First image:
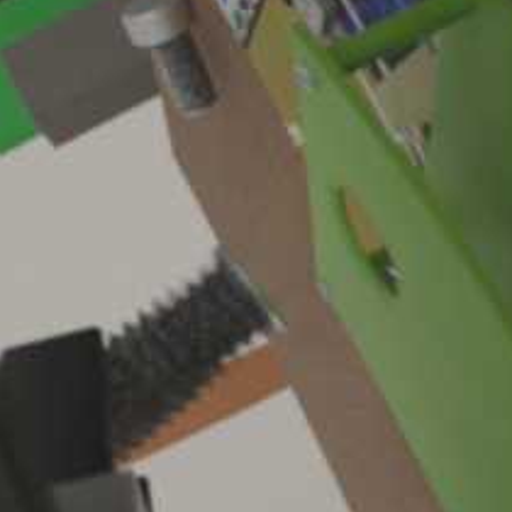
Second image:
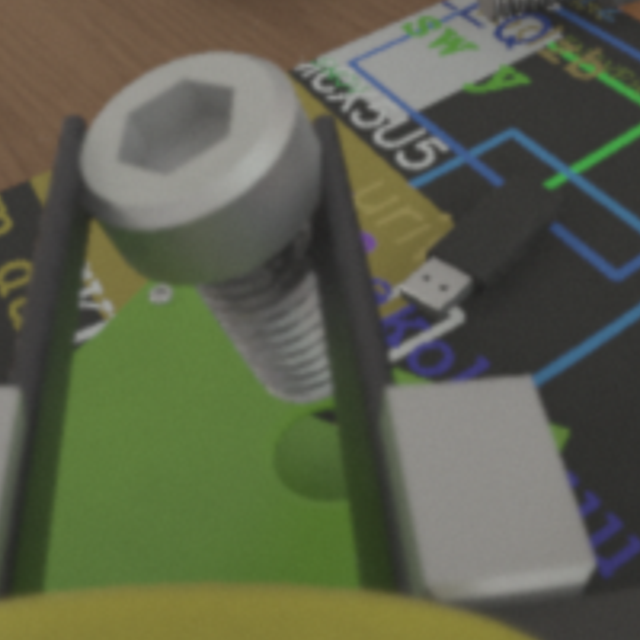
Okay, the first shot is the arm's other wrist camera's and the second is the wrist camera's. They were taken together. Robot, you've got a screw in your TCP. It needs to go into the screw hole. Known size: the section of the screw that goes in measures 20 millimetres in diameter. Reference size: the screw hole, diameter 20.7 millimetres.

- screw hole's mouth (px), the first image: [364, 244]
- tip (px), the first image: [254, 285]
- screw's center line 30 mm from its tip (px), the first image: [120, 395]
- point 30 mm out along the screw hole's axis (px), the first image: [205, 327]
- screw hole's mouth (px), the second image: [332, 449]
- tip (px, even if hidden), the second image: [313, 354]
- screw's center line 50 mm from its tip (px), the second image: [191, 151]
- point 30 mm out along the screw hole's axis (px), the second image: [312, 340]
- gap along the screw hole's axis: 19.3 mm
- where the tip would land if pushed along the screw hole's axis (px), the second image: [326, 421]
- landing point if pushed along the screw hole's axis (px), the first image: [350, 234]
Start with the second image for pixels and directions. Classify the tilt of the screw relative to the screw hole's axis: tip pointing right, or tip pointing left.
right
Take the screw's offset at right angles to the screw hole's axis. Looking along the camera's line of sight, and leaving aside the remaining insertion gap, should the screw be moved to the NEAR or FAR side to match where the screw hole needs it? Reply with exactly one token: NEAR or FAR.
NEAR
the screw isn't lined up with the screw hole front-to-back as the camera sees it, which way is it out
back, away from the camera
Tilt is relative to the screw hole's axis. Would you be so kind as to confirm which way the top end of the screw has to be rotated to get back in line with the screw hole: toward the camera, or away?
Away
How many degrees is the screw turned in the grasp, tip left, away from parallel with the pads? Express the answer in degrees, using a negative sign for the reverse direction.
-23.3
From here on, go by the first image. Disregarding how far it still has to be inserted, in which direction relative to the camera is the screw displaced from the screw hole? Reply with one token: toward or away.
away
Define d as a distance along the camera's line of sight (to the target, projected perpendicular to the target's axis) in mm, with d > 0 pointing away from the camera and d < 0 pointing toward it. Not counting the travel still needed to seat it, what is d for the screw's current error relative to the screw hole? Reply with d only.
5.7
